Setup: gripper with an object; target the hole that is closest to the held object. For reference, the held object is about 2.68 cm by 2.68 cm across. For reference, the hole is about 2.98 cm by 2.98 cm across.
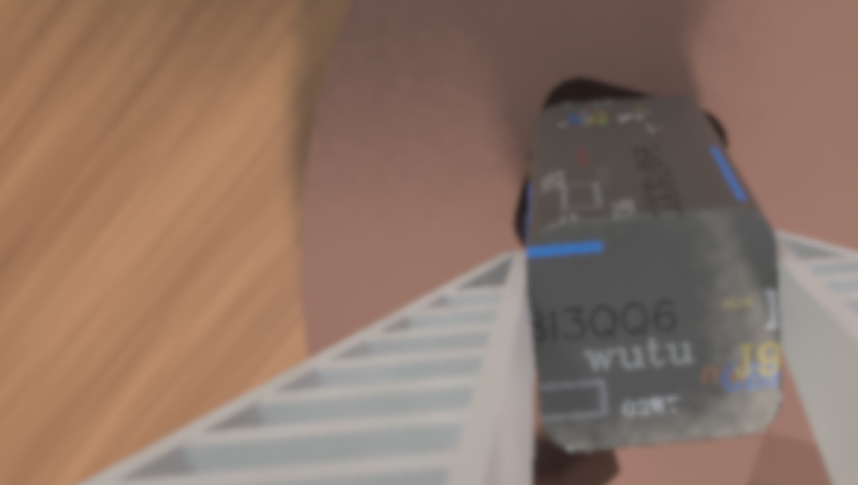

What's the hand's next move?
Turn the object 20 degrees clockwise, as seen from its tail end. Then push it straight in.
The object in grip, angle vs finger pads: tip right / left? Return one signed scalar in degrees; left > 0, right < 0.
0
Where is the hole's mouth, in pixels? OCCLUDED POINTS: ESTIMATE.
(620, 184)
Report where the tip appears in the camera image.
(623, 183)
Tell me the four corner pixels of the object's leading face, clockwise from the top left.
(529, 106), (704, 92), (713, 257), (545, 272)
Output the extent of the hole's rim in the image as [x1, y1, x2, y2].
[504, 67, 737, 294]
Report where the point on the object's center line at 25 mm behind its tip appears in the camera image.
(634, 231)
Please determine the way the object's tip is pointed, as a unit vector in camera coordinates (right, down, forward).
[-0.07, -0.29, 0.95]
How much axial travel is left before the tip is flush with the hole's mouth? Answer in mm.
Hard to tell from nearly end-on: probably 0 to 14 mm. A look from the side would help.
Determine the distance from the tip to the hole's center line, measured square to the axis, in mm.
0.6
